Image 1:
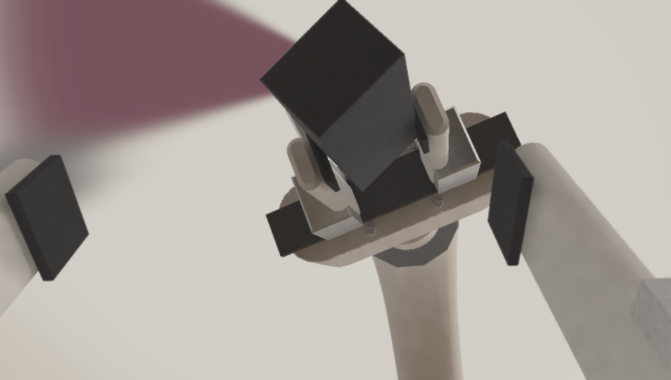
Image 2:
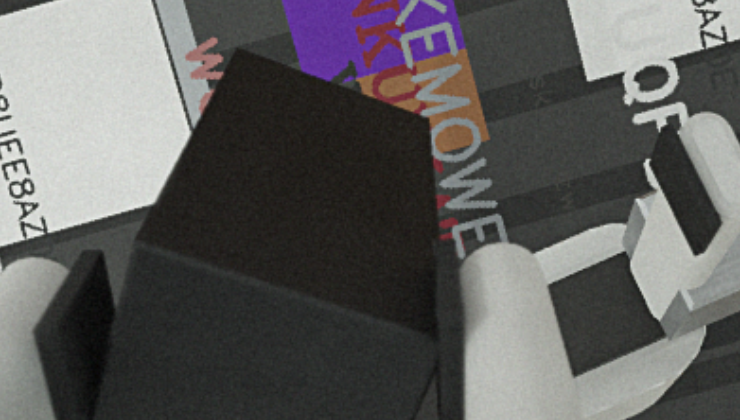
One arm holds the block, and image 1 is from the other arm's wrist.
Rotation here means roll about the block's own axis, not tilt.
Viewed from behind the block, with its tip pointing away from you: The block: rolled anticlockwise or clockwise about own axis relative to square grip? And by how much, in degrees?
Clockwise, 22°
